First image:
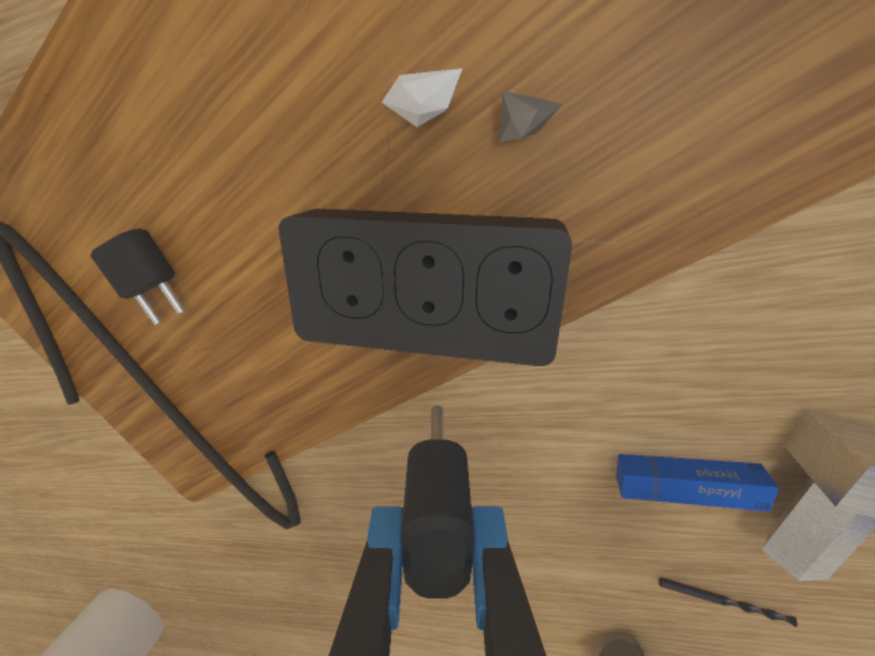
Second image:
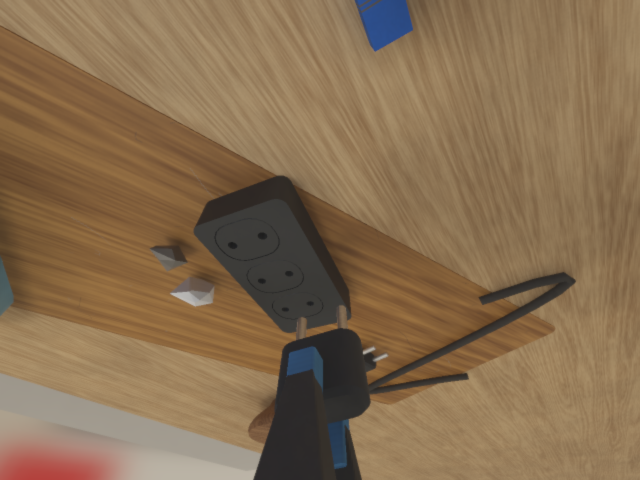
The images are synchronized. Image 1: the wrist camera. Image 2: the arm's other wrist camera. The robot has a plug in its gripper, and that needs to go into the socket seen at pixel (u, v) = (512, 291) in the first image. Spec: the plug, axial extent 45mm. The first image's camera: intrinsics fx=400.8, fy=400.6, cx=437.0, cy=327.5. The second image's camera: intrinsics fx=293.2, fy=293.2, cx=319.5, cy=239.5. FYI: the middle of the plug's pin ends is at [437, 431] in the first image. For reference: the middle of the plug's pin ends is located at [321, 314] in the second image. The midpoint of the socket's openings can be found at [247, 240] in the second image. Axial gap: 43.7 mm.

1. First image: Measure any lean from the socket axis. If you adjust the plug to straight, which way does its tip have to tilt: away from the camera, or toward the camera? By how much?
Away from the camera, 3 degrees

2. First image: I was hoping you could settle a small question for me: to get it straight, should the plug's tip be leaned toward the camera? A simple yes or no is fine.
No

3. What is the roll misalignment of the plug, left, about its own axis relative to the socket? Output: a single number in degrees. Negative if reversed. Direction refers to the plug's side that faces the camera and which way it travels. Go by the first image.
0

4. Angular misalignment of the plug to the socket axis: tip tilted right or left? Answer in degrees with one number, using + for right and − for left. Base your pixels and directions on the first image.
-13

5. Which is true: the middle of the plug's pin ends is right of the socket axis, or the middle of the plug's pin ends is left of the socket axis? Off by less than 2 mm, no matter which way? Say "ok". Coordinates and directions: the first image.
Left

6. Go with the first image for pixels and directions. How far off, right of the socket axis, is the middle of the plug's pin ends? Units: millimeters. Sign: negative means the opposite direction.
-14.1

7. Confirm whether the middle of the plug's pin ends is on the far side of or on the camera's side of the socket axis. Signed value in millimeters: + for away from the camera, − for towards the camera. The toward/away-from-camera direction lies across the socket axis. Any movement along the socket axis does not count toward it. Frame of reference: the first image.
+38.6
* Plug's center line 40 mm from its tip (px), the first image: [437, 547]
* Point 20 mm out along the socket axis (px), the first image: [510, 311]
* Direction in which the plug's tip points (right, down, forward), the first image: [0.00, -0.49, 0.87]
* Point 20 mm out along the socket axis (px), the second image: [240, 267]
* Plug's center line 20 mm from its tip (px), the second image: [321, 350]
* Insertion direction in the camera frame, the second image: [0.00, -0.67, 0.74]
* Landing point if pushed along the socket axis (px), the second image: [320, 247]
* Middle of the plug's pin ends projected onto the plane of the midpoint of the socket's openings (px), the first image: [458, 366]
